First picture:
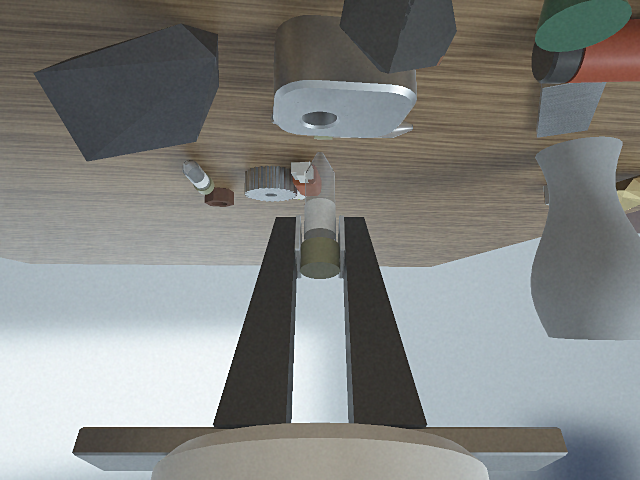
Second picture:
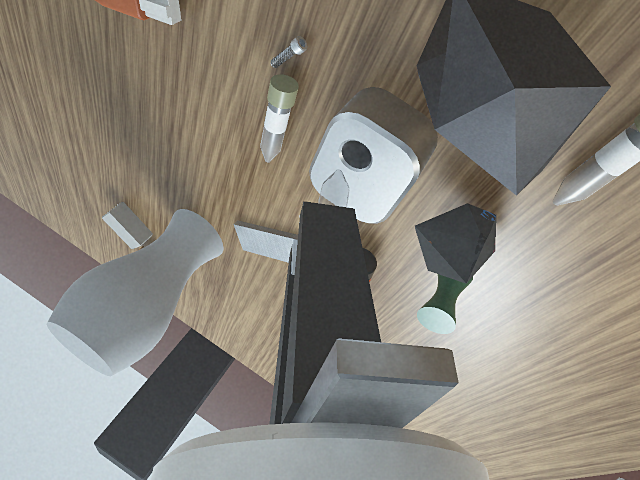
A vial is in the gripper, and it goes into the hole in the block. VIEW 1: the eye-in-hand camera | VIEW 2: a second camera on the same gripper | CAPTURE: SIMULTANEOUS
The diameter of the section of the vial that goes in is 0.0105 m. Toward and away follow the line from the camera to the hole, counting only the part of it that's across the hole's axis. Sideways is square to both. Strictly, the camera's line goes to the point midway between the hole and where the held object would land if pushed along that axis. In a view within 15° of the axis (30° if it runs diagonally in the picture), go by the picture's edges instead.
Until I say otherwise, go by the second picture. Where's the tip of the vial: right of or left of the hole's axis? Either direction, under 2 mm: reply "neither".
neither
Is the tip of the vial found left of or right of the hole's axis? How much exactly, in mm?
1.1 mm left
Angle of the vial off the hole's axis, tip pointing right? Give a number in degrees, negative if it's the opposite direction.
-19
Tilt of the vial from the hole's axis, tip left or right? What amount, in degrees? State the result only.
19 degrees left
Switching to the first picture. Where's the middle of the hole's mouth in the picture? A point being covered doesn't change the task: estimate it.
(319, 120)
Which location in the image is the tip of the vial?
(320, 154)
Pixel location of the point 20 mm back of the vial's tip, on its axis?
(320, 199)
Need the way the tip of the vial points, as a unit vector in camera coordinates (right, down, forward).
[0.00, -0.87, 0.49]
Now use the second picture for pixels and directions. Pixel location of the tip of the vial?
(338, 171)
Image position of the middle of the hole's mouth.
(355, 156)
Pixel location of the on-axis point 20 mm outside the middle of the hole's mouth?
(332, 184)
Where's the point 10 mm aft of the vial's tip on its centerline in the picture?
(335, 189)
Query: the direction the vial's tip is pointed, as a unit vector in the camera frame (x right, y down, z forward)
[0.15, -0.76, 0.63]
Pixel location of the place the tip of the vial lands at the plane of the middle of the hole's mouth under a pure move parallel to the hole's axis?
(352, 155)
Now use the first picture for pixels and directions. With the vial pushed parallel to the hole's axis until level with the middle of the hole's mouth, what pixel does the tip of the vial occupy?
(319, 122)
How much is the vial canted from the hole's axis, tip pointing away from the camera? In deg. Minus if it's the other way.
20
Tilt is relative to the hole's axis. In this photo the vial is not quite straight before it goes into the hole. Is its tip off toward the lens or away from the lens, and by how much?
Away from the lens, 20°
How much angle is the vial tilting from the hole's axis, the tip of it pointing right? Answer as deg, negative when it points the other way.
0
